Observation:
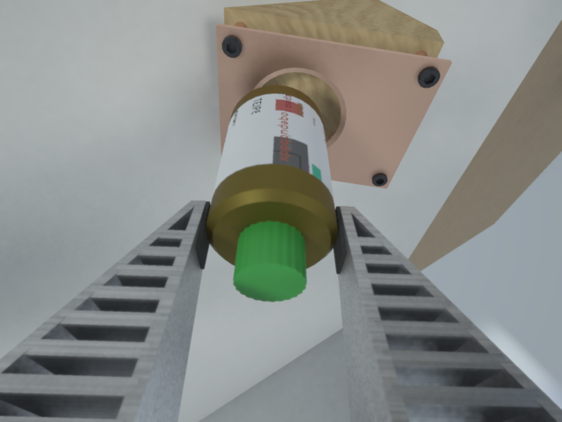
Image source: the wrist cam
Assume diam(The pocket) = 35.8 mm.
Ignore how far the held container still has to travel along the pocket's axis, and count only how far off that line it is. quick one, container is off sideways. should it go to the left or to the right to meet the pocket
to the right
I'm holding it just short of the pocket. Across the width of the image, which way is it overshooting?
To the left.
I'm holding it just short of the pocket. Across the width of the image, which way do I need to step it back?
To the right.
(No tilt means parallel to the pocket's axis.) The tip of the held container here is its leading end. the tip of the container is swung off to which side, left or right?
left
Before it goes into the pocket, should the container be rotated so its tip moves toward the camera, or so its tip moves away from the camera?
It should be rotated so its tip moves toward the camera.
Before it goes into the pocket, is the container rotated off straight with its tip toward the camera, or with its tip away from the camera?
It's rotated with its tip away from the camera.
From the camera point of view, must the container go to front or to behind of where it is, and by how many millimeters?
To behind, 1.8 mm
